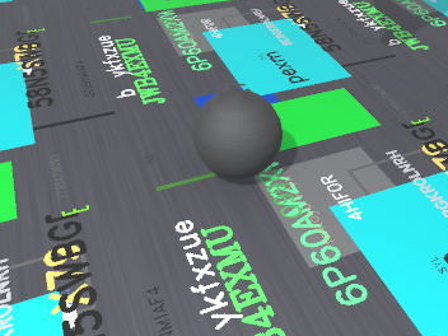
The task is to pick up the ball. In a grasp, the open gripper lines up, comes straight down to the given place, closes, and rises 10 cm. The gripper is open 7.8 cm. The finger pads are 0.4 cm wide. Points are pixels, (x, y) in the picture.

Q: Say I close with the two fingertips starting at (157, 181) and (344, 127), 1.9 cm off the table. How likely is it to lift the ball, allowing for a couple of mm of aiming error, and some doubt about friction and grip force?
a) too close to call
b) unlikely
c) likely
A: b
